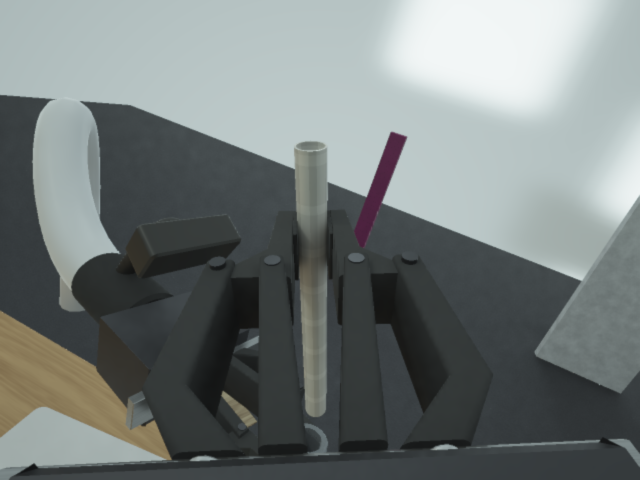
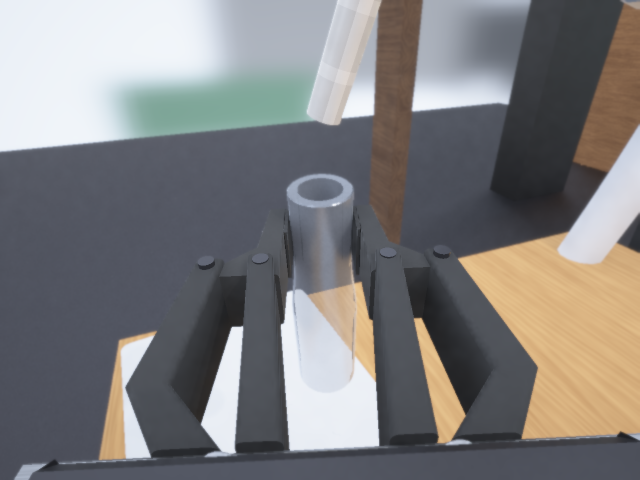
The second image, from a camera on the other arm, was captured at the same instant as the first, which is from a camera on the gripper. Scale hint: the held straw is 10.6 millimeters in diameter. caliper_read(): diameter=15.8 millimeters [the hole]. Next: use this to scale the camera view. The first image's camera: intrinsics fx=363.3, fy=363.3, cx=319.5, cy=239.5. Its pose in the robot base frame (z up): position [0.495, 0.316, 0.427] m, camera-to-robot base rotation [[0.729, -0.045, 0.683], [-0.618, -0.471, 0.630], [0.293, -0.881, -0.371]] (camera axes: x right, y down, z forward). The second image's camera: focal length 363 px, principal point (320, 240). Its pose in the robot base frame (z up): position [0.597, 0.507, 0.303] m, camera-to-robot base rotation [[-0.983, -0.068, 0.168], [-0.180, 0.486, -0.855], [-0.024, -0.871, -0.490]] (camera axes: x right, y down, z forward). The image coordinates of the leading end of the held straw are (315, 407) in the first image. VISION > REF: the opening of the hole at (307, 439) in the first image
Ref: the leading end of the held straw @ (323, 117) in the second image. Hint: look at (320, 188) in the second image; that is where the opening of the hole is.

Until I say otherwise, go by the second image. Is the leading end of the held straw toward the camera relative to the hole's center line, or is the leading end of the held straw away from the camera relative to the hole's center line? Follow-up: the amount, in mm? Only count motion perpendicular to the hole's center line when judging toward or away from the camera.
Away, 1 mm
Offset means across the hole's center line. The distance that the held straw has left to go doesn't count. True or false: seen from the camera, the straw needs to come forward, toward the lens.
True
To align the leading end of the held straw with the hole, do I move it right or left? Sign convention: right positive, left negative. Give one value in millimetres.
-2
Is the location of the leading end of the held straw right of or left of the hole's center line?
Right
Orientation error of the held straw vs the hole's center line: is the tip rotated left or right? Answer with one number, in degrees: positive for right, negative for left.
-19
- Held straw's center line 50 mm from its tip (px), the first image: (314, 339)
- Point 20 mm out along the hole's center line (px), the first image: (314, 409)
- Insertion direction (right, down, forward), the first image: [-0.20, 0.94, 0.29]
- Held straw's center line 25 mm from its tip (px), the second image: (351, 26)
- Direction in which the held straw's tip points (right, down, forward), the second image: [-0.29, 0.77, 0.57]
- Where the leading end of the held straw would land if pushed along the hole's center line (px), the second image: (325, 186)
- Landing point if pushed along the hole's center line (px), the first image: (307, 443)
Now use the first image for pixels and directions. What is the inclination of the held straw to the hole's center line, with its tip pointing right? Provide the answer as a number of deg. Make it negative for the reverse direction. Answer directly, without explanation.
+9
